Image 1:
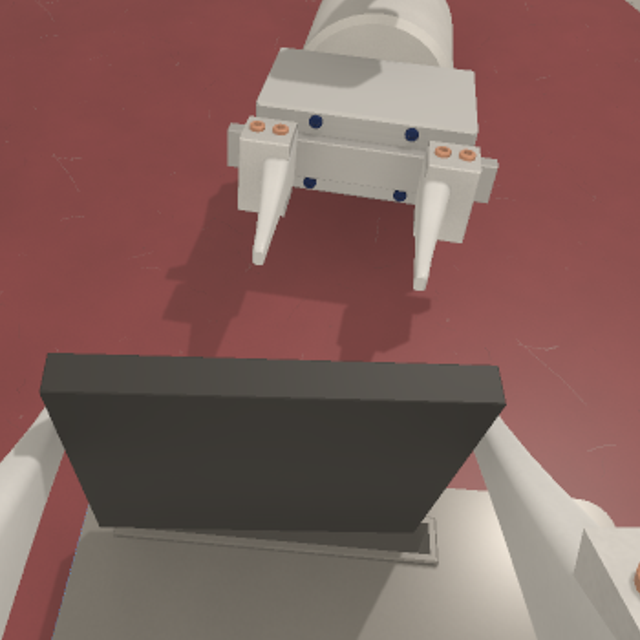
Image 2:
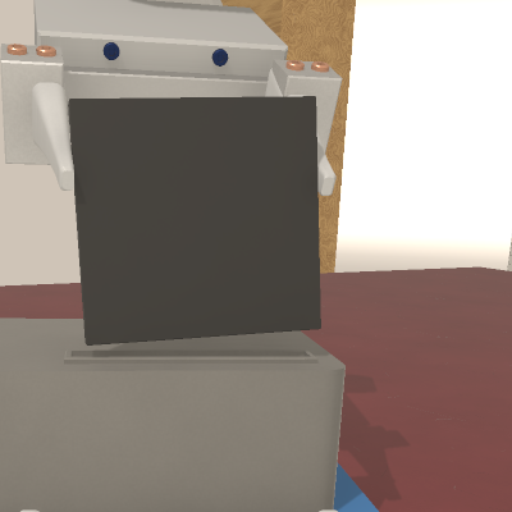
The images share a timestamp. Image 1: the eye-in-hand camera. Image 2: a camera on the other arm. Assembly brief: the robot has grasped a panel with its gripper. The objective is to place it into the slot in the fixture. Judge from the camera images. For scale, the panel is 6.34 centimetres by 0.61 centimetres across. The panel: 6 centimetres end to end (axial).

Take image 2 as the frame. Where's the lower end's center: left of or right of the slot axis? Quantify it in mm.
Right, 3.5 mm
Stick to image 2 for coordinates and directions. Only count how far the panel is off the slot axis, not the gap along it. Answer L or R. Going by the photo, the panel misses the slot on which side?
R
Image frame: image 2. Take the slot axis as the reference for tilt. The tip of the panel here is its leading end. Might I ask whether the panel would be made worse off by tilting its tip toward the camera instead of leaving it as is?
Yes
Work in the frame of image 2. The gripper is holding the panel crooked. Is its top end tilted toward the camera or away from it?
away
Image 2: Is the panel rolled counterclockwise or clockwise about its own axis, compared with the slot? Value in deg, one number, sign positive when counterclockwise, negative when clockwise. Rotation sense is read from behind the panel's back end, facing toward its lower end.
5
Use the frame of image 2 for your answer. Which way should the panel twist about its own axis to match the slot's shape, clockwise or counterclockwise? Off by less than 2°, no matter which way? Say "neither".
Clockwise
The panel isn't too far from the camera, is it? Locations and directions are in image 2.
Yes, it is.
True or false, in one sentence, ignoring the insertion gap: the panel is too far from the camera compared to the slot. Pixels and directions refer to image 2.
True, it is too far from the camera.
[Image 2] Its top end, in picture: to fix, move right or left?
right
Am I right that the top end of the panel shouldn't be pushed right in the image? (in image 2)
No
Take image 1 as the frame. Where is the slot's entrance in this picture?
(275, 525)
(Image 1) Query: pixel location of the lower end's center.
(258, 515)
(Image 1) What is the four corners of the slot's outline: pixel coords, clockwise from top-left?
(128, 496), (428, 523), (430, 554), (121, 526)
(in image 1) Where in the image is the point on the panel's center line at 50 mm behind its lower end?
(271, 410)
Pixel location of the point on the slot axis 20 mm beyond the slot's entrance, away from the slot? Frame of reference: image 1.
(276, 480)
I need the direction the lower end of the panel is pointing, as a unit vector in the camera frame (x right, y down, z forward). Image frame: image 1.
[-0.05, 0.59, 0.81]
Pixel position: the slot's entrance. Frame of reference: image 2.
(191, 353)
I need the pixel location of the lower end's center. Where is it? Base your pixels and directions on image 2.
(204, 336)
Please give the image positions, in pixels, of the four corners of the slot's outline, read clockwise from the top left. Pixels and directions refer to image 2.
(71, 351), (304, 351), (310, 356), (70, 356)
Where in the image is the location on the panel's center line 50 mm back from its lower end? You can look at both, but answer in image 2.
(195, 142)
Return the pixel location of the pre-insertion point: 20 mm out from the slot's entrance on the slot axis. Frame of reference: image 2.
(193, 279)
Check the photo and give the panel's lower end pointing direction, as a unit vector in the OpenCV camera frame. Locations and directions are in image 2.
[0.05, 0.99, 0.16]
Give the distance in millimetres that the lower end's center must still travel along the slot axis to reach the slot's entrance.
4.7 mm
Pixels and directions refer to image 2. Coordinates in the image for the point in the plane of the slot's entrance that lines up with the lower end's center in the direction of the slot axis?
(204, 353)
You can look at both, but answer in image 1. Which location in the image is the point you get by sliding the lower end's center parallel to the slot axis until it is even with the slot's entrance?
(258, 525)
